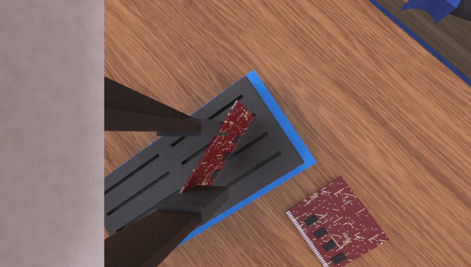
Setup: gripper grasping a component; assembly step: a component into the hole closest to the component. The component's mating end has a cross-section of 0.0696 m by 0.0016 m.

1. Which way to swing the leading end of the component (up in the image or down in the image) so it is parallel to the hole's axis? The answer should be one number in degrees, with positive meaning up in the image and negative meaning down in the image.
2.9
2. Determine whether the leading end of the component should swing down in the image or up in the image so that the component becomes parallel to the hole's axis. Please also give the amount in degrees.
2.9° up
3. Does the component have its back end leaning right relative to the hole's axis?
Yes
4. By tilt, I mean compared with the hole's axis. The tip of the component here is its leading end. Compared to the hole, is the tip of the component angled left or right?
Left.
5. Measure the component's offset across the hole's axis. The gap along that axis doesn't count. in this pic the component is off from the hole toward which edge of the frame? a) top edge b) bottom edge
a
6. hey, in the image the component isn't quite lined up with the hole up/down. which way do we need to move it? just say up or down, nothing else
down
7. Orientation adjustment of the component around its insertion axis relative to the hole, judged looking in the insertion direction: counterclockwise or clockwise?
clockwise
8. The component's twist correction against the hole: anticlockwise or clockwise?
The twist correction is clockwise.
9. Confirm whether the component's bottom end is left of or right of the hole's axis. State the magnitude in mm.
1.6 mm right
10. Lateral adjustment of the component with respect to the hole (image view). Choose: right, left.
Left
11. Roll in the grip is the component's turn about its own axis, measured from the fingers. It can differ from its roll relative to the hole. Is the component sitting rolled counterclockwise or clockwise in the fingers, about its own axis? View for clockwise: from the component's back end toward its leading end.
Clockwise
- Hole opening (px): (228, 158)
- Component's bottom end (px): (228, 156)
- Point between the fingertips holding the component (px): (210, 160)
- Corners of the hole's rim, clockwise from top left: (192, 180), (266, 131), (268, 134), (194, 183)
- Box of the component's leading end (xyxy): [204, 117, 253, 194]
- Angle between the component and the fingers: 3.3°
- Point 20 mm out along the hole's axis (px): (221, 161)
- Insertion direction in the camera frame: [0.23, 0.00, 0.97]
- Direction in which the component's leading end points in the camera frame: [0.20, 0.05, 0.98]
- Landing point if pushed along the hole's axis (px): (231, 155)
